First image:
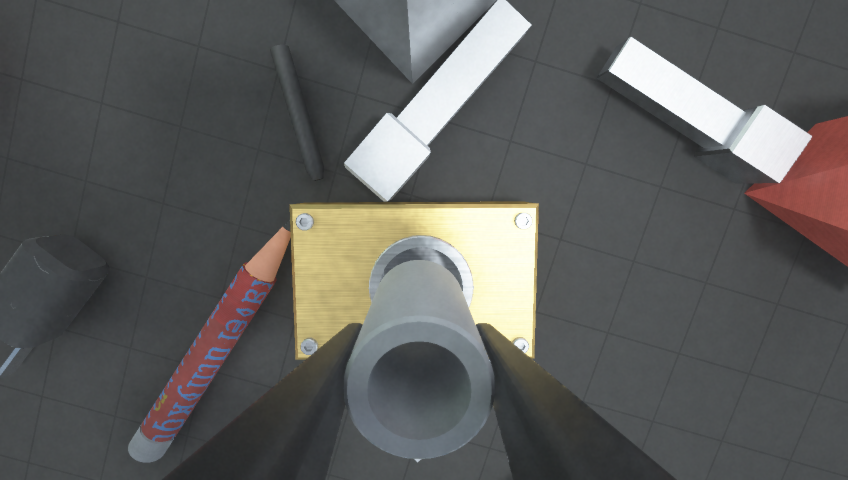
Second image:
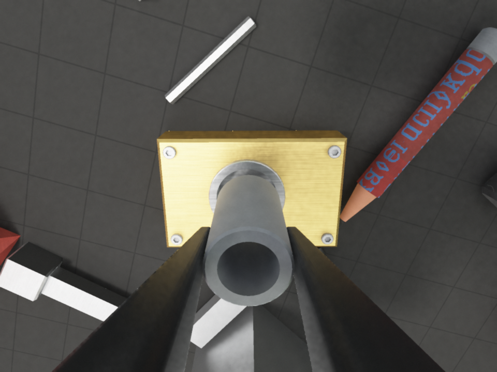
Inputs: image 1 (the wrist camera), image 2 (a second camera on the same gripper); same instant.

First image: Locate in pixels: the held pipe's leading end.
(419, 303)

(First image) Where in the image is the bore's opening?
(421, 288)

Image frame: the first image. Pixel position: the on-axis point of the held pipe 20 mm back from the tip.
(419, 329)

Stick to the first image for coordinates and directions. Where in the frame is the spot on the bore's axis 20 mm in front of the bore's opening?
(421, 308)

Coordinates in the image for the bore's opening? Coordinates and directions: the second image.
(247, 198)

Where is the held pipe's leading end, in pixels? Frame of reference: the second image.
(248, 205)

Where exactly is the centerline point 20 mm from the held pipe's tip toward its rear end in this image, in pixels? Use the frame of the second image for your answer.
(248, 226)

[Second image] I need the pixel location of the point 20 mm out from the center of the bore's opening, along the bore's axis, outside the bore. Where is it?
(246, 217)

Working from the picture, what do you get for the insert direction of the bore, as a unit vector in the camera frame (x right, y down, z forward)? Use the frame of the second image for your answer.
[0.00, -0.34, 0.94]

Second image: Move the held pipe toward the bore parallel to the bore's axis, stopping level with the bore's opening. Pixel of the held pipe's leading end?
(248, 195)

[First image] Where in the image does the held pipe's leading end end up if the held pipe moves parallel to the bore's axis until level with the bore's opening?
(419, 292)

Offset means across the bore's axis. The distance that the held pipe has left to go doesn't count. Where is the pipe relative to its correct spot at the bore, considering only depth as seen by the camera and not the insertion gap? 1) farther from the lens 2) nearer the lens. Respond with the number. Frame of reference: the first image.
1
